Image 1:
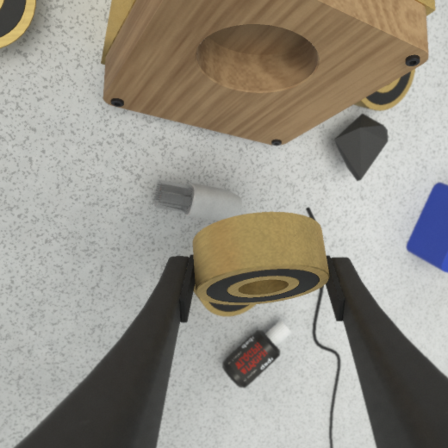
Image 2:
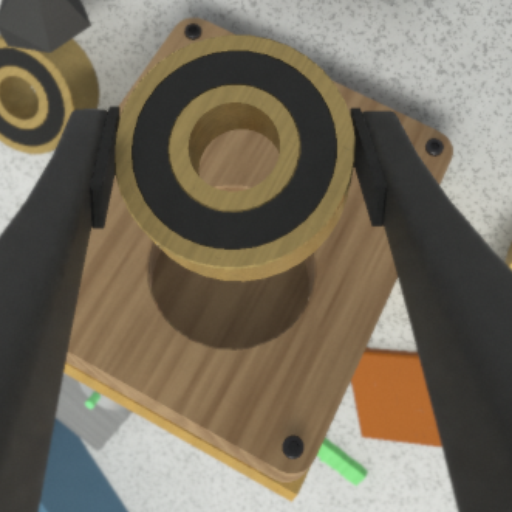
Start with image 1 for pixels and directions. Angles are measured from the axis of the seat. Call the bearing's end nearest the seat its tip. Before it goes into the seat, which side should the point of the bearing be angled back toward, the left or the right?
It should be angled back toward the right.

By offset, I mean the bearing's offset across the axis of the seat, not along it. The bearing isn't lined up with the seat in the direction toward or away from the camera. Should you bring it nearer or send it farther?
Farther

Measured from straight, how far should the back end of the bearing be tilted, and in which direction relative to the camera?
11°, away from the camera

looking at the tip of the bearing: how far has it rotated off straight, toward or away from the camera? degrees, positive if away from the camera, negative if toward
+11°

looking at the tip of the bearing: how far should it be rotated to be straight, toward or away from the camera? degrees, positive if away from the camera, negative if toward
-11°
